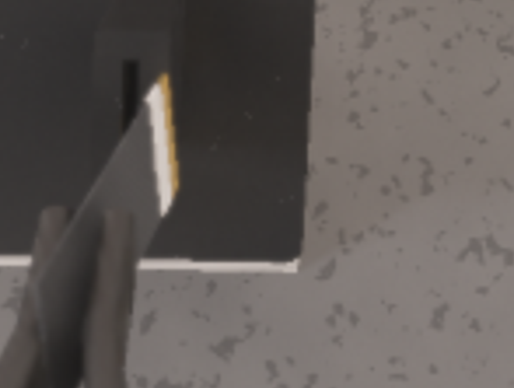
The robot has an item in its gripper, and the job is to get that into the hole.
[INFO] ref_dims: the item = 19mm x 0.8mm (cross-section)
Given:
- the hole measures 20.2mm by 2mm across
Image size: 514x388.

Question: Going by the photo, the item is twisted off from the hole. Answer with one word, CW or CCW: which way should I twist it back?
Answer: CW
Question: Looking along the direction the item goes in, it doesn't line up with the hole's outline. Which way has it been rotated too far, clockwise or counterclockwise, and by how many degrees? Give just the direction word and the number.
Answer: counterclockwise 5.9
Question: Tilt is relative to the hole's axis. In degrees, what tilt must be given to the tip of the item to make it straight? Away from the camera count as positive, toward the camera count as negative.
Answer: +10.2°
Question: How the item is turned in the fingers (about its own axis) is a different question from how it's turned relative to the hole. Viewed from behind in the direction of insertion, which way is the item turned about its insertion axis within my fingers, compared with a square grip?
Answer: Anticlockwise
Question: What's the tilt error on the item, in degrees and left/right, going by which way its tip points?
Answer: 6.8° right
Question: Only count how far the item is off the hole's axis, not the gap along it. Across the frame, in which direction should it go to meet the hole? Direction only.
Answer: left
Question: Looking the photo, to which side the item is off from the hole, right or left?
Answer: Right
